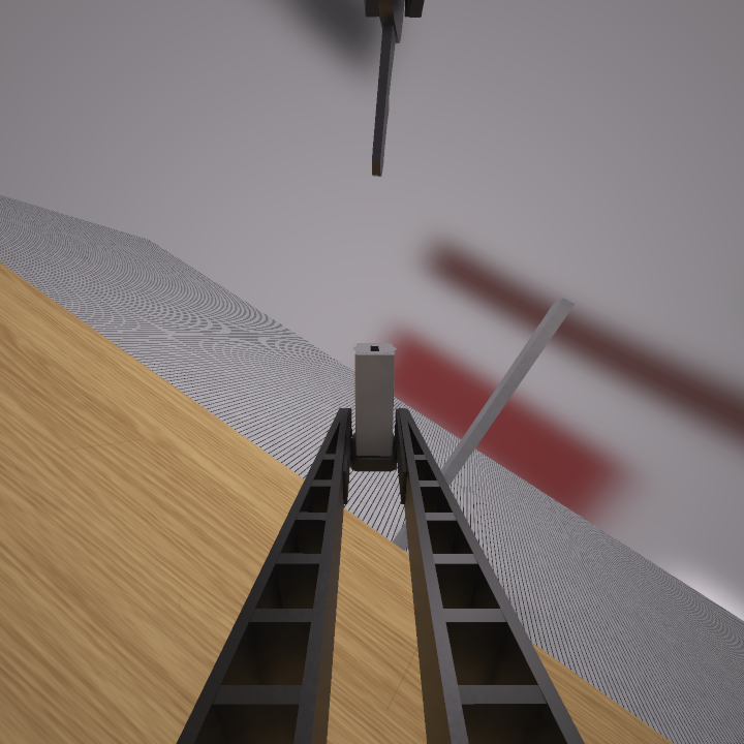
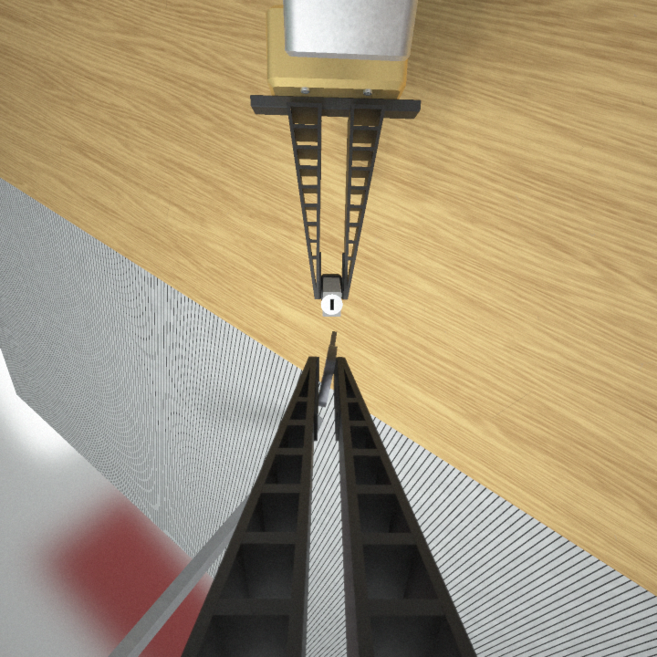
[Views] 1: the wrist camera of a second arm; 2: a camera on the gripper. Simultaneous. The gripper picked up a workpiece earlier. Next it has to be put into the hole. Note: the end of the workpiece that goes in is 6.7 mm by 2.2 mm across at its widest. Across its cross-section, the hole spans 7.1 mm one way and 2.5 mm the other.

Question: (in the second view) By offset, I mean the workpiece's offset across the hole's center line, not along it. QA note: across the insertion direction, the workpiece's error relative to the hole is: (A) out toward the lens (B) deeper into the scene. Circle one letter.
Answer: A
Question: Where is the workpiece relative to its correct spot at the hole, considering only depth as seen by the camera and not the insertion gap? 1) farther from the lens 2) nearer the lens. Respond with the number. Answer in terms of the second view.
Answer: 2
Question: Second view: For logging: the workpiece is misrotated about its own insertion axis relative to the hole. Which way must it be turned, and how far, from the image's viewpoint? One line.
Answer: counterclockwise 10 degrees
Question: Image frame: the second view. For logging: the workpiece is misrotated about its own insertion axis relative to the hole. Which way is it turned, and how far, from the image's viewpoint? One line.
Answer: clockwise 10 degrees
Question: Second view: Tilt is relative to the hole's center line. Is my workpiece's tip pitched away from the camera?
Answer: Yes.
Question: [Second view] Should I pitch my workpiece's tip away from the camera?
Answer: No.
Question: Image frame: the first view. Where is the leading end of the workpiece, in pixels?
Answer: (376, 175)
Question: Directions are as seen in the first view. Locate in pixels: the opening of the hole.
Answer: (374, 348)
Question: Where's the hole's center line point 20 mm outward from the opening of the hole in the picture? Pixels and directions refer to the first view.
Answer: (375, 278)
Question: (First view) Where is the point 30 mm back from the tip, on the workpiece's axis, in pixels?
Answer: (389, 30)
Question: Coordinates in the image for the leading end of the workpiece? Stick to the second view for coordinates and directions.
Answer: (333, 335)
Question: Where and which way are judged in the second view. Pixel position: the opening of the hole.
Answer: (331, 304)
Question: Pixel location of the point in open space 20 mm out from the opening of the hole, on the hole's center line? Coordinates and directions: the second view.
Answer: (332, 317)
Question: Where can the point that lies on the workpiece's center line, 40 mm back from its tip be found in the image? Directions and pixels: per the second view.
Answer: (327, 376)
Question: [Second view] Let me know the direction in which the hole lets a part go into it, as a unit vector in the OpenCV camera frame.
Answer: [-0.01, -0.41, 0.91]
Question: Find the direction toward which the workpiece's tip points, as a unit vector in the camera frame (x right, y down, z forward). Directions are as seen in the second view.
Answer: [0.07, -0.34, 0.94]
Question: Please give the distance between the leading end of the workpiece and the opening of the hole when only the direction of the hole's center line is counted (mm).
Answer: 45.9 mm
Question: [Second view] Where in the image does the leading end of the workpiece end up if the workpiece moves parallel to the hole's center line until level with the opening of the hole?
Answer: (331, 302)
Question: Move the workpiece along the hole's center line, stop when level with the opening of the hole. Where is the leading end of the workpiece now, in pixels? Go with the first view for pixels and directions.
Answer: (374, 349)
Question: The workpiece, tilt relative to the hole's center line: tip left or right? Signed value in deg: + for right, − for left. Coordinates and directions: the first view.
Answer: -5
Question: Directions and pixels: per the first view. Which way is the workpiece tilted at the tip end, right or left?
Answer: Left
